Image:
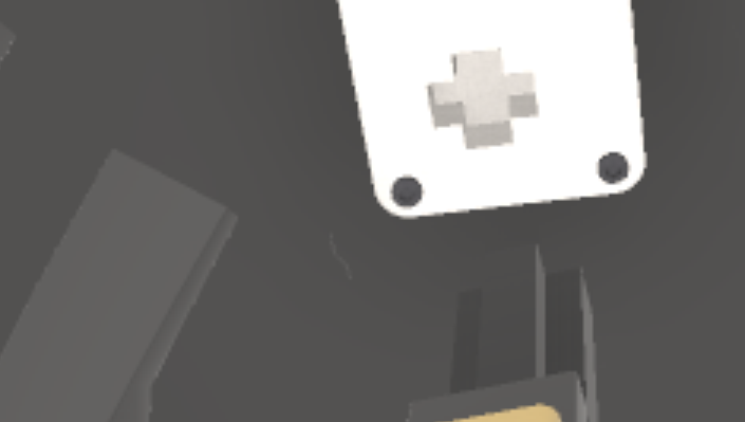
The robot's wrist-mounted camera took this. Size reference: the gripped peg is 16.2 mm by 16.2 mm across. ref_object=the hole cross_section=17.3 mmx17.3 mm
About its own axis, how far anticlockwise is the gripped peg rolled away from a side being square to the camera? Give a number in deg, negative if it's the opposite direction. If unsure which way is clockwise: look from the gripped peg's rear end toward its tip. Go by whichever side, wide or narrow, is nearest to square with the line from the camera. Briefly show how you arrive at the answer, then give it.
Across its tip, its midline runs from [465, 314] to [586, 289]
Square to the camera, that would run from [463, 300] to [587, 303]
So it's rolled about 15° anticlockwise
Answer: 15
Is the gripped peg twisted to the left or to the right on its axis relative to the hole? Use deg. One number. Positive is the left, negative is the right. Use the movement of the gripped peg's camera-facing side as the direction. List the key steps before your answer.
Across its tip, its midline runs from [465, 314] to [586, 289]
Matched to the hole, that would run from [464, 308] to [587, 295]
So it's rolled about 7° to the left
Answer: 7
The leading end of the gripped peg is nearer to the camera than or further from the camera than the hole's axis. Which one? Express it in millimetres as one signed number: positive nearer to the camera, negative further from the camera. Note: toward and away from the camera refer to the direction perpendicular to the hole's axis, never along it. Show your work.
Tip at [525, 301], hole at [482, 101]
Gap along the axis ≈ 59.6 mm
Pushed straight in, it lands at [518, 110]
Its miss has a component of 10.4 px further from the camera
Scale that way ≈ 5.51 px/mm
Offset = 10.4 / 5.51 = 1.9 mm
Answer: -1.9
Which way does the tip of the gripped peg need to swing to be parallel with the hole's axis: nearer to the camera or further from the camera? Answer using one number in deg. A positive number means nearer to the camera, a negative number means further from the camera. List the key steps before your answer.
If it were straight, the gripped peg would be seen about 32° from end-on
It's seen about 30° from end-on
Its rear end leans 32 - 30 = 2° nearer to the camera, so its tip points further from the camera
Answer: 2
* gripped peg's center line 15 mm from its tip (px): [524, 364]
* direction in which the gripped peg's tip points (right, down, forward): [0.00, -0.62, 0.79]
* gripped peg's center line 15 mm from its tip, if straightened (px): [528, 367]
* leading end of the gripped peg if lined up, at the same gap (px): [480, 290]
